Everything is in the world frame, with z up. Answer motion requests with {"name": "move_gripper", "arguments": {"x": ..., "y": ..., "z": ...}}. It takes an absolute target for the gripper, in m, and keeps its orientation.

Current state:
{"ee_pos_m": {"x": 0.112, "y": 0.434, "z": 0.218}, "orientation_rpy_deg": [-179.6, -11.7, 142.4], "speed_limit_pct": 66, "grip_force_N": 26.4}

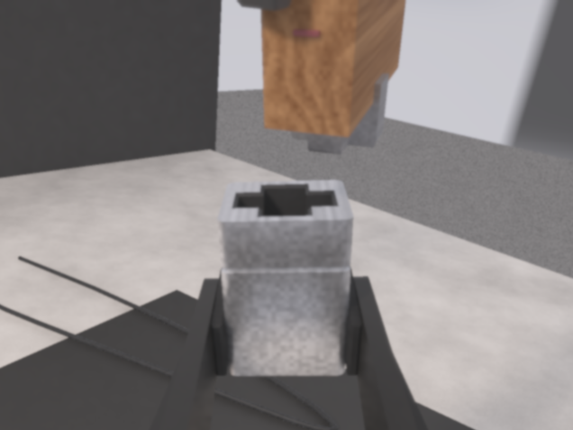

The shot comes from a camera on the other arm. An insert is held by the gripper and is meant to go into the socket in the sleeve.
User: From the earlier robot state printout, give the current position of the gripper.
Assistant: {"x": 0.112, "y": 0.434, "z": 0.218}
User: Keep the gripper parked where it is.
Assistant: {"name": "move_gripper", "arguments": {"x": 0.112, "y": 0.434, "z": 0.218}}
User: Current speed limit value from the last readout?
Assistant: 66%
